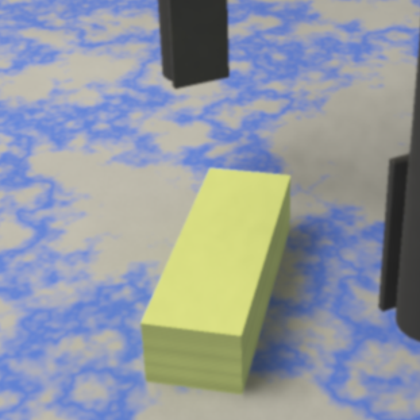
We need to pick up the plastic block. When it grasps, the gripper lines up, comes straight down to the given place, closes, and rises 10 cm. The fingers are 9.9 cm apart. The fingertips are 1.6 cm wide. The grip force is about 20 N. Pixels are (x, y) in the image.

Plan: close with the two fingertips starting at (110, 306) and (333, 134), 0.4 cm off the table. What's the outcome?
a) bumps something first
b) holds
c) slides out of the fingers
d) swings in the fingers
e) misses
c
